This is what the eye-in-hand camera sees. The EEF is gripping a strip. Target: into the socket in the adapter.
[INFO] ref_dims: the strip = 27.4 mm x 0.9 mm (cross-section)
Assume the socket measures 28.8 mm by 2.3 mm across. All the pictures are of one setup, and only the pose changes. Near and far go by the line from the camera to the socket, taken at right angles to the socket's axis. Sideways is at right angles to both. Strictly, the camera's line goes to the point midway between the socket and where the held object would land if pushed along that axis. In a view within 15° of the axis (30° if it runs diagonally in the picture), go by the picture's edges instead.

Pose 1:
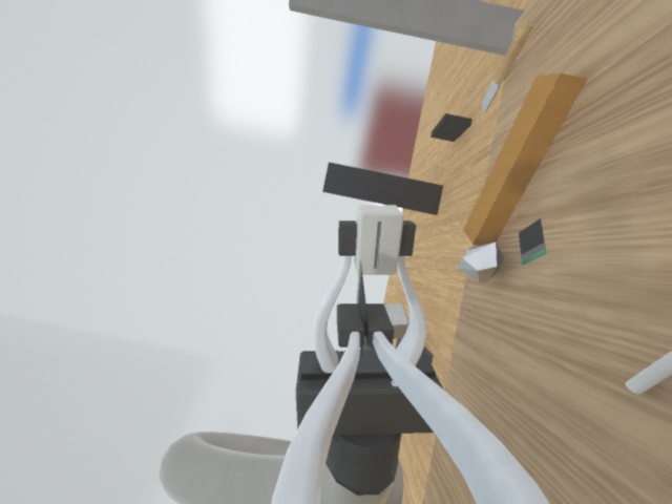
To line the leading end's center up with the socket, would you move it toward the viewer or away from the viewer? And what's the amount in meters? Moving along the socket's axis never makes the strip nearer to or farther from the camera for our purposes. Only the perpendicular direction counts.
0.009 m toward
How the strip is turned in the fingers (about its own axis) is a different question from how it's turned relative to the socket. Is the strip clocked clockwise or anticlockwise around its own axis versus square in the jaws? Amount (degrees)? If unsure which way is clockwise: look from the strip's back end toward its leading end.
0°
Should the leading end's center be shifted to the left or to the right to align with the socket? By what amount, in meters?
0.015 m right
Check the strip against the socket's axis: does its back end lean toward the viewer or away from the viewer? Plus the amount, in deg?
5° away

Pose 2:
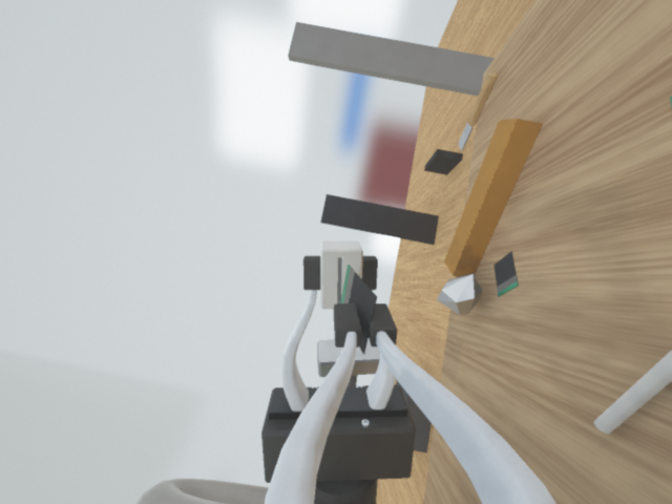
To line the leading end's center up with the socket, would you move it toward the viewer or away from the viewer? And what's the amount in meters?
0.001 m away
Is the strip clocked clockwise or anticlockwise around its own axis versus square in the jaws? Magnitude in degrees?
9° clockwise
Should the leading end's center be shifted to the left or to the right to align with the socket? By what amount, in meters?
0.002 m left
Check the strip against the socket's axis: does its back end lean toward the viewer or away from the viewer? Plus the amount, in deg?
2° away

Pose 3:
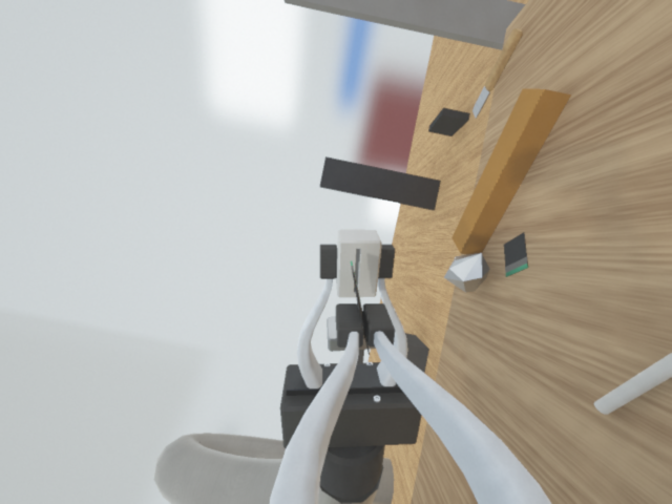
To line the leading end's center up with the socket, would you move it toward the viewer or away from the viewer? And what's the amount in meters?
0.001 m away
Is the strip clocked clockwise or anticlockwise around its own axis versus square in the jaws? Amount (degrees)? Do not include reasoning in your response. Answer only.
13° anticlockwise
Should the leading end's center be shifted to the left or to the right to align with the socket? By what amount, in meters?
0.002 m right
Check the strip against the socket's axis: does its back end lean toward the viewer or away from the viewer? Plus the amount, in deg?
3° away

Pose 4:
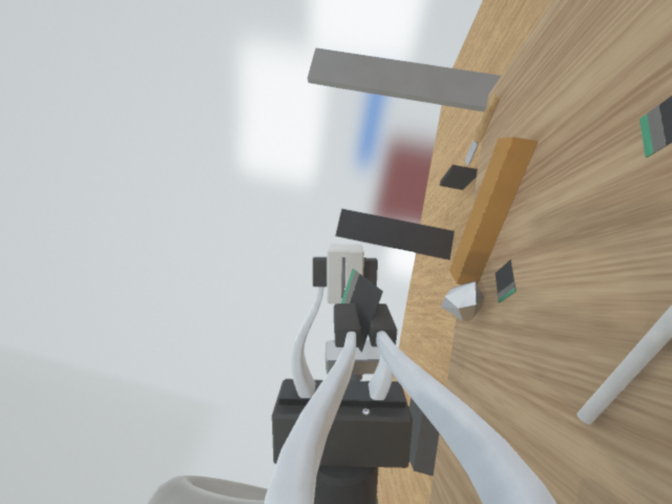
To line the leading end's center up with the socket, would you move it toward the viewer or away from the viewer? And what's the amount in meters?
0.005 m away
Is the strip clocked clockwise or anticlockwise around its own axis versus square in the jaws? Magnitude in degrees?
18° clockwise
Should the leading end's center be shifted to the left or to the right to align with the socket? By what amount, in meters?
0.001 m left
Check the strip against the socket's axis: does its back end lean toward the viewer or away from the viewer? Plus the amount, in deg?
4° toward

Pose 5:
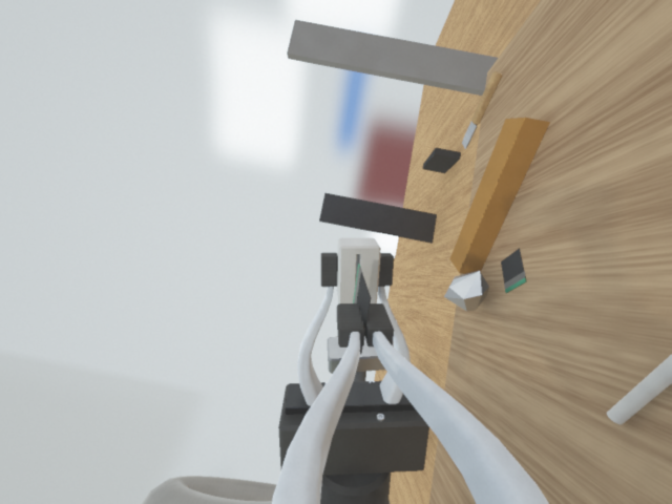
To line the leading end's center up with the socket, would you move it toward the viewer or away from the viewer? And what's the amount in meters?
0.001 m away
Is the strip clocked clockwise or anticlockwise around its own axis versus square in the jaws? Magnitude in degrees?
5° clockwise
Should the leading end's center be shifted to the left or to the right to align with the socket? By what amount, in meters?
0.003 m right
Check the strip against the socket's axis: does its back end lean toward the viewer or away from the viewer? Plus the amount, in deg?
0°

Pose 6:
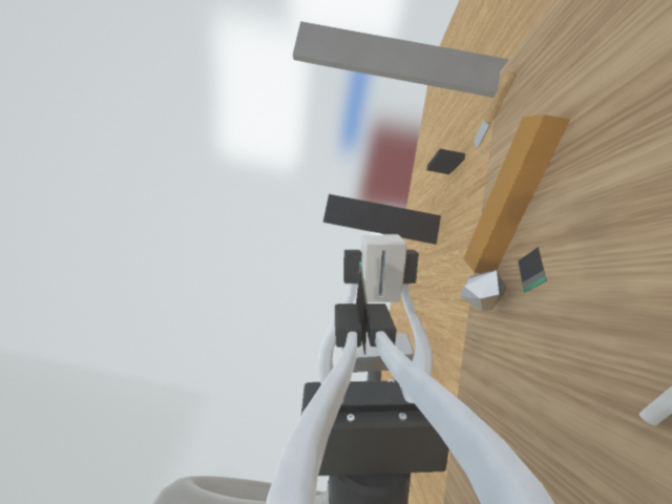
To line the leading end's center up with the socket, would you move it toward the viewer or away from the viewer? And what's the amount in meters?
0.005 m away
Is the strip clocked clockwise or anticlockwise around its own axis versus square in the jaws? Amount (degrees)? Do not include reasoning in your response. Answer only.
11° anticlockwise
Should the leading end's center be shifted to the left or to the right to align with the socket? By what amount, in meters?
0.011 m right
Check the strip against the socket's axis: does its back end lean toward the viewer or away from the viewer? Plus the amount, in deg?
3° away

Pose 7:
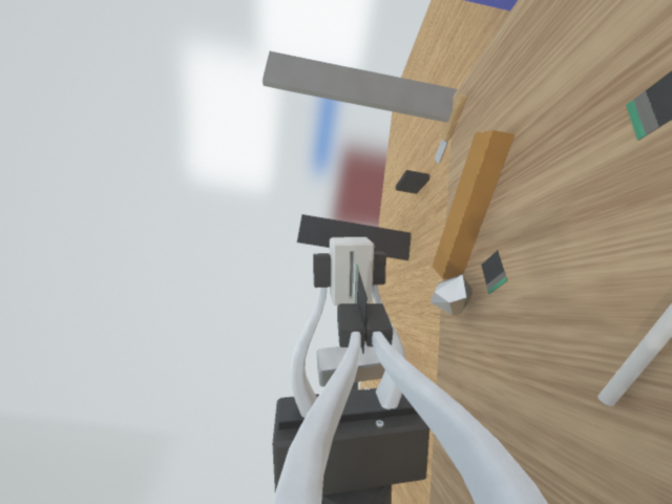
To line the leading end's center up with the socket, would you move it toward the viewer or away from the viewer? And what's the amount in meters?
0.002 m toward
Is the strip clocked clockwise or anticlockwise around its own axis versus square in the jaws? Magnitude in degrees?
0°
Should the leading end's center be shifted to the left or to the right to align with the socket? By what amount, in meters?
0.001 m right
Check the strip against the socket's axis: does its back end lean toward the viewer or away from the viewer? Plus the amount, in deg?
1° away

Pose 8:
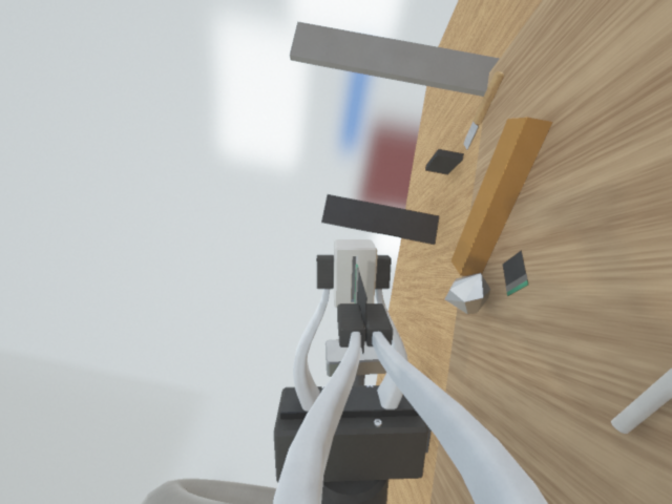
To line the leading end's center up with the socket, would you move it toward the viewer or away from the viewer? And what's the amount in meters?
0.000 m
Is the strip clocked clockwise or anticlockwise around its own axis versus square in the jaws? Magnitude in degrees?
0°
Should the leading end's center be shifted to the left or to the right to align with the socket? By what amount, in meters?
0.000 m
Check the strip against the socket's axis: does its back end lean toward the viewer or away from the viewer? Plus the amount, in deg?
0°
